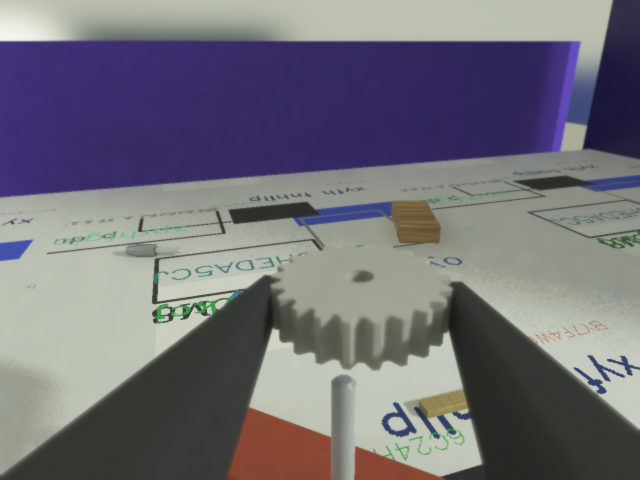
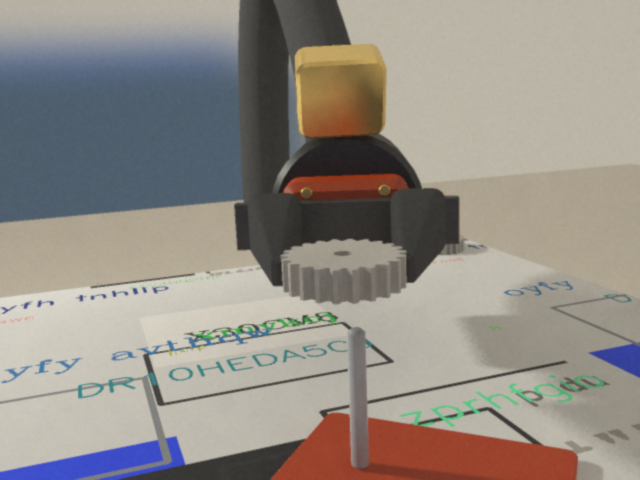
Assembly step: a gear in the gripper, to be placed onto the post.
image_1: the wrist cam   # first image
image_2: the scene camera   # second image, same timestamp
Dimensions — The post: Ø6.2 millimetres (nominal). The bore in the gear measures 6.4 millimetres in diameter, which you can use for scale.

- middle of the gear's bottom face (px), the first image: (359, 316)
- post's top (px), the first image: (343, 379)
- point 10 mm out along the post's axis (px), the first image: (344, 344)
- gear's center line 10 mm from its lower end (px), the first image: (359, 277)
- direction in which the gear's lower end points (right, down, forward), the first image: [0.01, 0.93, 0.36]
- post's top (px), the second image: (356, 329)
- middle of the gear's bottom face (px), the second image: (344, 284)
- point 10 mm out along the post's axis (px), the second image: (355, 300)
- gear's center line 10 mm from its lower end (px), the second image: (343, 254)
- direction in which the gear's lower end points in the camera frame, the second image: [0.04, 0.97, 0.22]
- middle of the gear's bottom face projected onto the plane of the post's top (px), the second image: (345, 331)
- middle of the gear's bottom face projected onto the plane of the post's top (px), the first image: (357, 373)
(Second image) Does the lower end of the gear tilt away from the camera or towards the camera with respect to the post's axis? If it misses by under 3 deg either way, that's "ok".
ok
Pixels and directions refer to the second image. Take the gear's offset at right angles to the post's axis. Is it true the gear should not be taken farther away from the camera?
No
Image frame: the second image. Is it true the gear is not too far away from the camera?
Yes
